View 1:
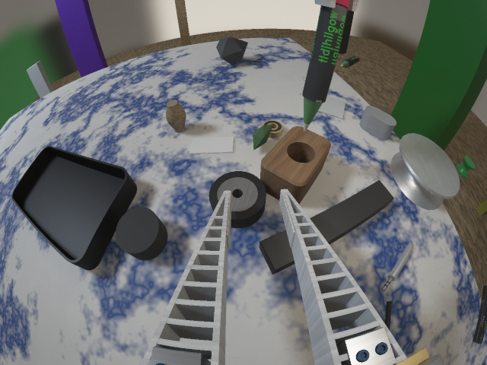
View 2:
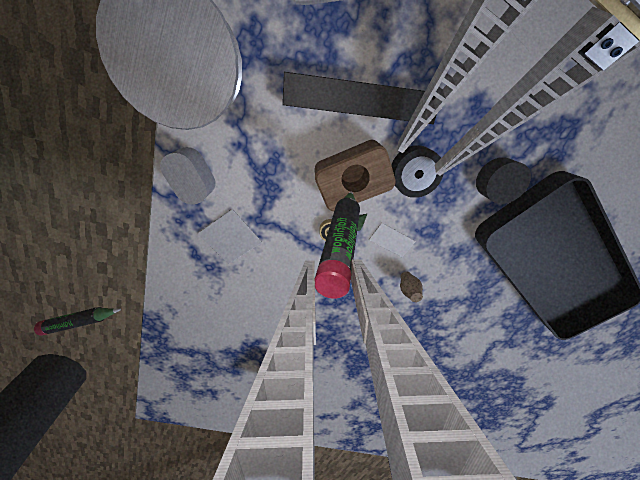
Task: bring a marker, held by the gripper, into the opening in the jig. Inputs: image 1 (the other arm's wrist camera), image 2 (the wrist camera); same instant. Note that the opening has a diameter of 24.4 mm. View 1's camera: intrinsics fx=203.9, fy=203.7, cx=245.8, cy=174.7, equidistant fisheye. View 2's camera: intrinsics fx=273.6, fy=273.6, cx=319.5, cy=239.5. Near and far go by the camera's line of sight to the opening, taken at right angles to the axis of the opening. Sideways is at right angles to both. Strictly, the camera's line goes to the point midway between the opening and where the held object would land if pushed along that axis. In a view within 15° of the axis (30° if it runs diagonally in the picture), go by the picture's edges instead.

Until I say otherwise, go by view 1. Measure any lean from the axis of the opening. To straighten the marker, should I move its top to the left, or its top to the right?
Top to the left
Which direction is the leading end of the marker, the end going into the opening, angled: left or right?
left
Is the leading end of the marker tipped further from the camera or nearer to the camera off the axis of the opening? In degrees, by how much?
13° nearer
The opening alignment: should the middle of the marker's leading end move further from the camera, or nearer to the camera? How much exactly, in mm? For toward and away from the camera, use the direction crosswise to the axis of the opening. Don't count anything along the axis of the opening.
8 mm nearer
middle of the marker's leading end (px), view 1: (304, 130)
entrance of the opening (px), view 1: (301, 151)
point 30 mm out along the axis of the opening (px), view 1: (307, 123)
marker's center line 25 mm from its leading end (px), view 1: (312, 102)
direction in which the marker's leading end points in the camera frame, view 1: [-0.11, 0.75, 0.65]
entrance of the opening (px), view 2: (355, 178)
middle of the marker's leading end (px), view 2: (351, 192)
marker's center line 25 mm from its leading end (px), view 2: (348, 206)
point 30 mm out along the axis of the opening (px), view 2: (361, 190)
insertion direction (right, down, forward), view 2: [-0.03, -0.49, 0.87]
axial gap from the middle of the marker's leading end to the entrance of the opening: 16 mm
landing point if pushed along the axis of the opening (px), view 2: (348, 186)
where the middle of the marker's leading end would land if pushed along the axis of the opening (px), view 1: (301, 145)
